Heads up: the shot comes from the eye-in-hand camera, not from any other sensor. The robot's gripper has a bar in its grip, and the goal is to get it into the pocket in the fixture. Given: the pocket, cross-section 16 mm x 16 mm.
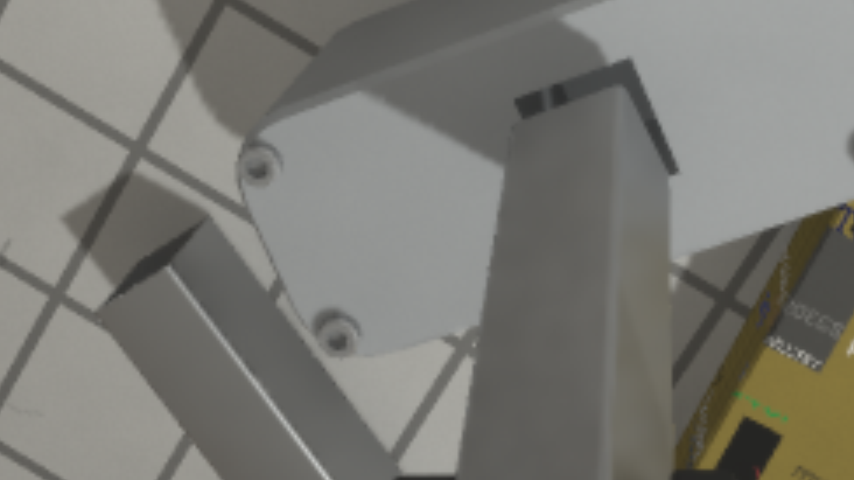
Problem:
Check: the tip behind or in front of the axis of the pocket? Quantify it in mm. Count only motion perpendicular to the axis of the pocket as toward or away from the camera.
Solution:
0.0 mm
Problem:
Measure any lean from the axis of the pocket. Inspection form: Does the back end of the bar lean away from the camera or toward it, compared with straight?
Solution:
The back end leans 8° away from the camera.
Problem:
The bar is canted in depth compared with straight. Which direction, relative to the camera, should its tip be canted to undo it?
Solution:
Away from the camera
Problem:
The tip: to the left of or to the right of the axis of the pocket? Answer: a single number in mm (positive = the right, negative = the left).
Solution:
0.0
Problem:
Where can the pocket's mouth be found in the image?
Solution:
[596, 135]
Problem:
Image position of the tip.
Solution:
[590, 153]
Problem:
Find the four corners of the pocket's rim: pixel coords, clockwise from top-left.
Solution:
[513, 99], [630, 57], [680, 172], [563, 212]
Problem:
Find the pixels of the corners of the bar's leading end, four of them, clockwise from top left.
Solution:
[508, 125], [623, 82], [672, 180], [559, 221]
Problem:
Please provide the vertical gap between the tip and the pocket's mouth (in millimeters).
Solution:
4.7 mm
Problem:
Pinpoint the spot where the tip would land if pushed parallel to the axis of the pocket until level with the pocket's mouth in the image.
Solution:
[596, 135]
